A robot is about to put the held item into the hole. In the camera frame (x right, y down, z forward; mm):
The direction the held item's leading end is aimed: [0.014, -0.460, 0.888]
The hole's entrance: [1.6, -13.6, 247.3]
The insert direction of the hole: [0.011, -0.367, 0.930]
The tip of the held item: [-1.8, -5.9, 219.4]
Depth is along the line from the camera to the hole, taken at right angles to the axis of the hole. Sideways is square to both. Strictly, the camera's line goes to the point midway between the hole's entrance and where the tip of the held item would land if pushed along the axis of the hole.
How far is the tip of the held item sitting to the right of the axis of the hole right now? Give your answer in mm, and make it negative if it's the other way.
-3.2
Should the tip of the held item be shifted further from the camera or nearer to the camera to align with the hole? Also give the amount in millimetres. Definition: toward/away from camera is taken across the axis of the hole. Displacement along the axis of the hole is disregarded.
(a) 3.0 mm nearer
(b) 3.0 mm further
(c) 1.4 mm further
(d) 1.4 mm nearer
b
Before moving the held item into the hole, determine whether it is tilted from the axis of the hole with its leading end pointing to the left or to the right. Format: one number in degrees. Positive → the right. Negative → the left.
0
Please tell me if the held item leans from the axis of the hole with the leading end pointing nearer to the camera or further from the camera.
nearer
